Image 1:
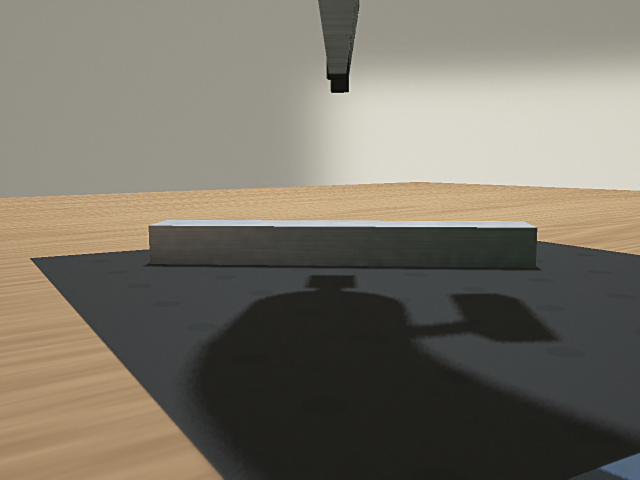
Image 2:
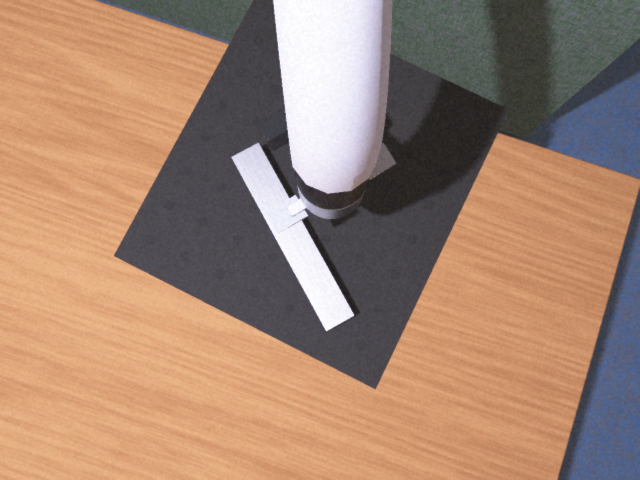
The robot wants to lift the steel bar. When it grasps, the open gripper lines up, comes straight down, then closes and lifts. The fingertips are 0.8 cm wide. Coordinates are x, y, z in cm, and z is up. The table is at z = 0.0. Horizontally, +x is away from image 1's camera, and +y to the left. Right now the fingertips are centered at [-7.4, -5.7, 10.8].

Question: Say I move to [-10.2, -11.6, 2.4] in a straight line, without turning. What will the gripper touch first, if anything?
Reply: Nothing
